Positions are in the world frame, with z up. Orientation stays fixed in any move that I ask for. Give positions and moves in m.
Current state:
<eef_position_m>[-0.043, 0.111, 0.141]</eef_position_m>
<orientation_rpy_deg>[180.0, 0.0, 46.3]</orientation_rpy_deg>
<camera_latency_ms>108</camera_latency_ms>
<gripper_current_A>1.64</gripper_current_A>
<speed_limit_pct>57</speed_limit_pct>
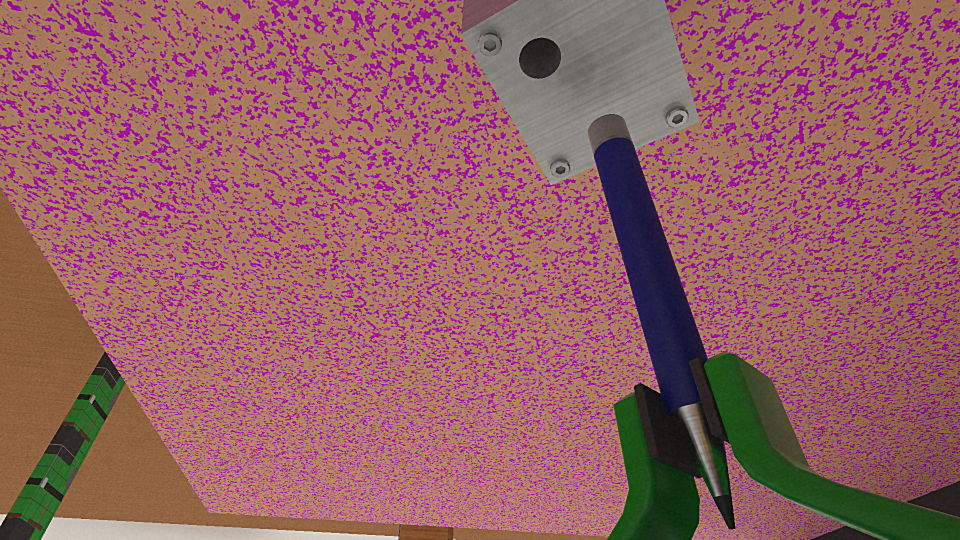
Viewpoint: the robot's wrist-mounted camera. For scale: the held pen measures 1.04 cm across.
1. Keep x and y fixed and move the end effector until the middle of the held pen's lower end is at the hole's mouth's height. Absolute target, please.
[-0.043, 0.111, 0.129]
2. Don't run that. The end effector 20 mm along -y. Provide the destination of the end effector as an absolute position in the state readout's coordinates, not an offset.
[-0.043, 0.091, 0.141]
